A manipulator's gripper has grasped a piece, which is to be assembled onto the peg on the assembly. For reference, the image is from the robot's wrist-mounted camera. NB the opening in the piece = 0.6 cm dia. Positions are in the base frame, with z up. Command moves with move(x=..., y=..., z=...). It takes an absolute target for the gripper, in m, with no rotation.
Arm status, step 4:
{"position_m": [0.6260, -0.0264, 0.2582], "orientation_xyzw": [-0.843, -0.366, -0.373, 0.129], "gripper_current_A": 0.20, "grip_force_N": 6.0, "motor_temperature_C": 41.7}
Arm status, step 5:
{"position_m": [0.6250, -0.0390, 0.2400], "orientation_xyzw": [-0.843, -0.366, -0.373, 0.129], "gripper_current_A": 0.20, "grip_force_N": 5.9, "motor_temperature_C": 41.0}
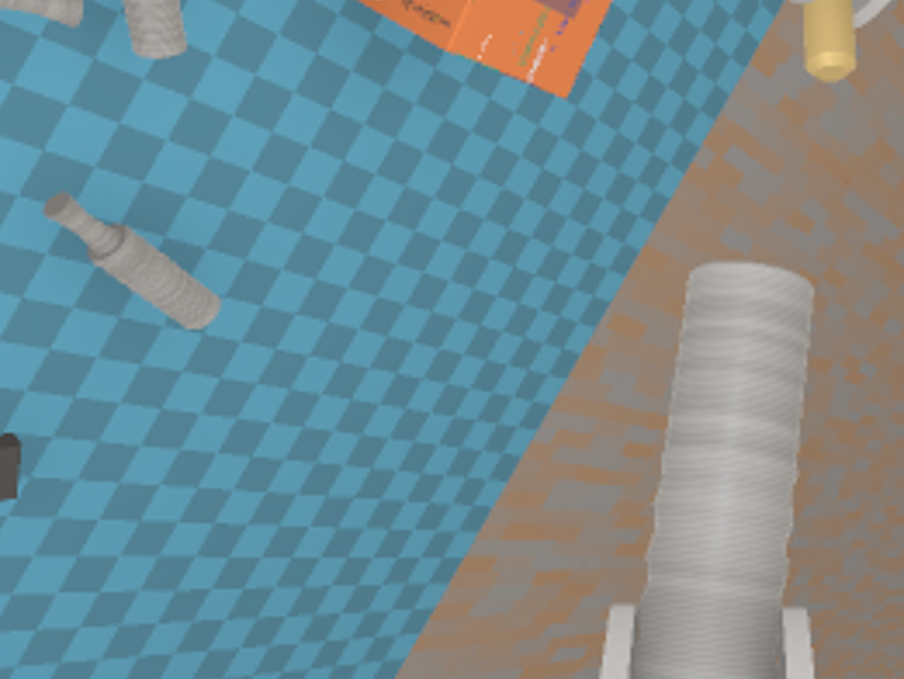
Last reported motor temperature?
41.0 C

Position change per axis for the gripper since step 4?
[-0.0010, -0.0126, -0.0182]

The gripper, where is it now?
[0.6250, -0.0390, 0.2400]

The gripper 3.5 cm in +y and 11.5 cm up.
move(x=0.6250, y=-0.0040, z=0.3550)
